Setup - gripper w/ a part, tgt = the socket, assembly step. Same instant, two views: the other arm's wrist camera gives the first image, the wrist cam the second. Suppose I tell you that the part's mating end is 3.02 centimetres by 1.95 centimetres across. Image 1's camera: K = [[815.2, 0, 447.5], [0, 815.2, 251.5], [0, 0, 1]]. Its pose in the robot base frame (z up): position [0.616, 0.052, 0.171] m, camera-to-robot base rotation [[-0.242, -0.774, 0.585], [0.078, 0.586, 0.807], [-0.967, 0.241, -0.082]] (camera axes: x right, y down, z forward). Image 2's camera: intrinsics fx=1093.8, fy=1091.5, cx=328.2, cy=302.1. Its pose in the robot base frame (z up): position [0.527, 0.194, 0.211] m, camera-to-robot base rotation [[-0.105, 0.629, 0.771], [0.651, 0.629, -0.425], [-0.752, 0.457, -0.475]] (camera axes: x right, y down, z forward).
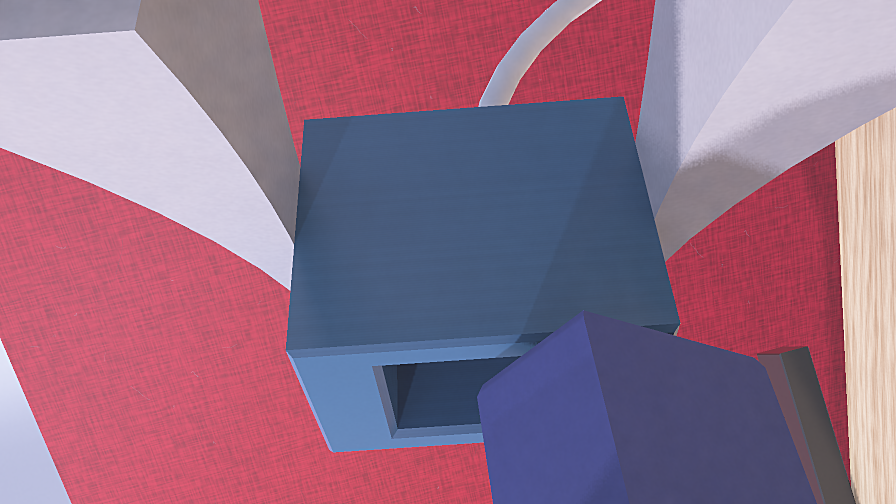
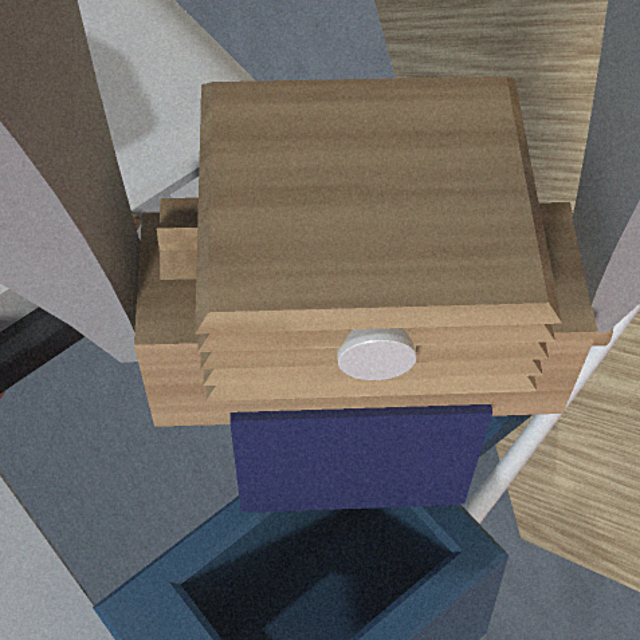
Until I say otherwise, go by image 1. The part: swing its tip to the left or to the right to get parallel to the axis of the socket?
Right
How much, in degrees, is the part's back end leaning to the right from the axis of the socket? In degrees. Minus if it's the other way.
4
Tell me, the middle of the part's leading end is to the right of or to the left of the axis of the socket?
Right
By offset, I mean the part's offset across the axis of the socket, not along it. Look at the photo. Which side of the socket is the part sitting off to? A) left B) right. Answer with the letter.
B
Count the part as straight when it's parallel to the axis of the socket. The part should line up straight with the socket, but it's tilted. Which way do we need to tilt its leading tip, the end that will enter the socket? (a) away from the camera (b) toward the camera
a
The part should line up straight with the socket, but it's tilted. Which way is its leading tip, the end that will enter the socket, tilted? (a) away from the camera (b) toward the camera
b
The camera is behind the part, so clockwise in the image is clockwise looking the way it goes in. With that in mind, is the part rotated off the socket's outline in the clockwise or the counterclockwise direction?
It's rotated off in the clockwise direction.
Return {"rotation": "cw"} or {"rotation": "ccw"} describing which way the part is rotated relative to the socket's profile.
{"rotation": "cw"}
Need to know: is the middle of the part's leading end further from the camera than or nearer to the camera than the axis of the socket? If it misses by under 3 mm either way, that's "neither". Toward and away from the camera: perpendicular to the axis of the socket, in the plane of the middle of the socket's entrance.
Nearer
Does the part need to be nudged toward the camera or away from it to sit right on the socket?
Away from it
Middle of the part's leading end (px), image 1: (620, 371)
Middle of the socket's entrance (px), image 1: (504, 397)
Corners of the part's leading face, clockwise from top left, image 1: (482, 384), (583, 310), (754, 357), (648, 417)
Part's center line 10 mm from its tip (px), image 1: (640, 448)
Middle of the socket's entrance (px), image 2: (316, 566)
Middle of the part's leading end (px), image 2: (348, 447)
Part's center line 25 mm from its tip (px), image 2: (355, 356)
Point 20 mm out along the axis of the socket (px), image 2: (306, 512)
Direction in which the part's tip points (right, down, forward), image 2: [-0.02, 0.55, 0.83]
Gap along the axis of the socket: 2.2 mm
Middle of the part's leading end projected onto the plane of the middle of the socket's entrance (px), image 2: (349, 453)
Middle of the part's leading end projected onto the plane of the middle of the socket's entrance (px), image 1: (617, 355)
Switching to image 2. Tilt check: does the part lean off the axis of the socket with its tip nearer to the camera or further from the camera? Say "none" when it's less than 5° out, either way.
none
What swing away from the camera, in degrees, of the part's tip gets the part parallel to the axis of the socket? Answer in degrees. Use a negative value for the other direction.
1
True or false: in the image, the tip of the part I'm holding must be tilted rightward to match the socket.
True
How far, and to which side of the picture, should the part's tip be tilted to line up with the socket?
4° to the right
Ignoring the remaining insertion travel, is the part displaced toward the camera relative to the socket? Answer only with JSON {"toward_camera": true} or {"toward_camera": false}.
{"toward_camera": false}
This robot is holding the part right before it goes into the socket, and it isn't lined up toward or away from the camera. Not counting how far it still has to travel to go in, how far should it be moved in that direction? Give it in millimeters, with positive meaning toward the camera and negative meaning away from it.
+15.8 mm
